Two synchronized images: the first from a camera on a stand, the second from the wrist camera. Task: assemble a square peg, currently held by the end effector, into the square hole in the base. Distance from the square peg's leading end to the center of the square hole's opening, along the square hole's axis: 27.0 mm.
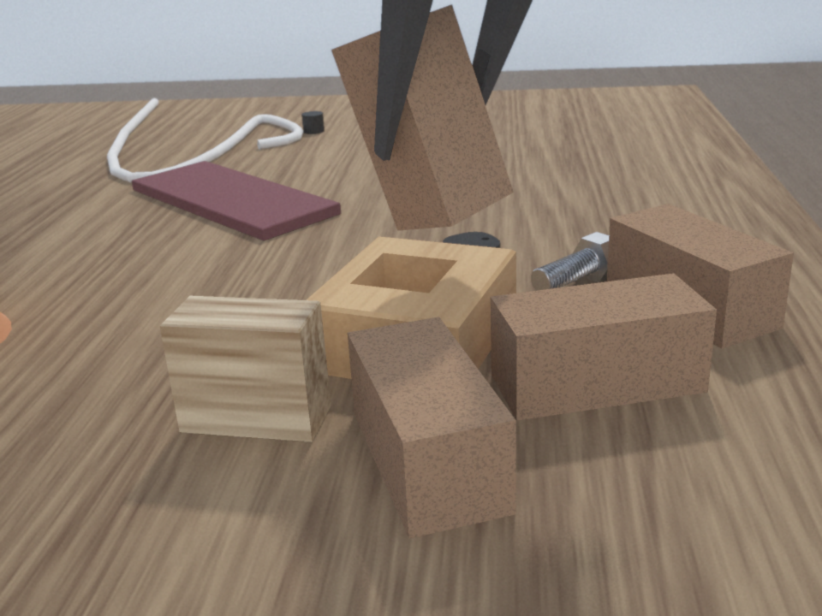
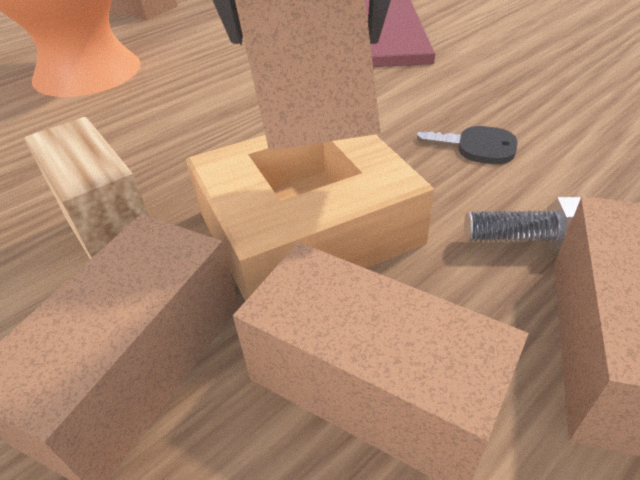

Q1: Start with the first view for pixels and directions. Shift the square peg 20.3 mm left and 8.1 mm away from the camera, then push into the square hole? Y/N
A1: No. Tilt the square peg's top 17 degrees right and 8 degrees towards the camera, pivoting on its lower end. Twist it 27 degrees counterclockwise, as seen from its top. Then make that move, and slide it straight in.
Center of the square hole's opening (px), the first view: (404, 271)
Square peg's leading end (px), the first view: (454, 211)
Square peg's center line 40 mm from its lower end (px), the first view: (419, 109)
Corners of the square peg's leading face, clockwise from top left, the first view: (397, 230), (457, 199), (513, 192), (452, 226)
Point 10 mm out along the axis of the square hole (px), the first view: (403, 248)
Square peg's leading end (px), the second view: (326, 127)
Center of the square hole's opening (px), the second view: (303, 163)
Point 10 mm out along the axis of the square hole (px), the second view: (301, 140)
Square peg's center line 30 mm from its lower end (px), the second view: (309, 25)
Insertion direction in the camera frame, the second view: [0.03, 0.71, 0.70]
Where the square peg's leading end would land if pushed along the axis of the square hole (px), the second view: (329, 194)
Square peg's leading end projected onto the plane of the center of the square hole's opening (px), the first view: (456, 277)

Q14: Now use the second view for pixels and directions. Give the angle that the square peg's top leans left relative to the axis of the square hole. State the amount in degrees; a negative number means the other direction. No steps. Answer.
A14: 6
